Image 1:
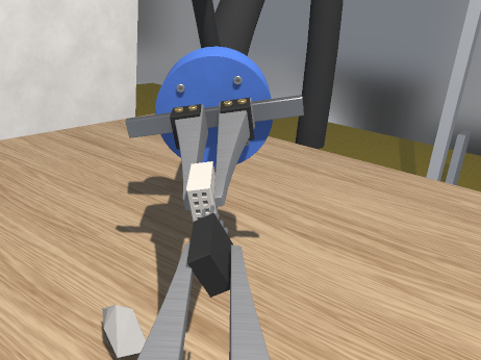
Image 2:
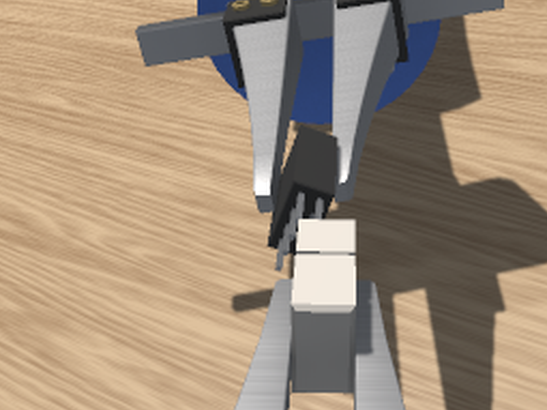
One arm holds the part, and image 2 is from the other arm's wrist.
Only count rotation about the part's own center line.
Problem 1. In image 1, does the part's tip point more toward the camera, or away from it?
Away
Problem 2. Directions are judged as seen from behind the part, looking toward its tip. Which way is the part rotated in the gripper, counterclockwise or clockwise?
Counterclockwise
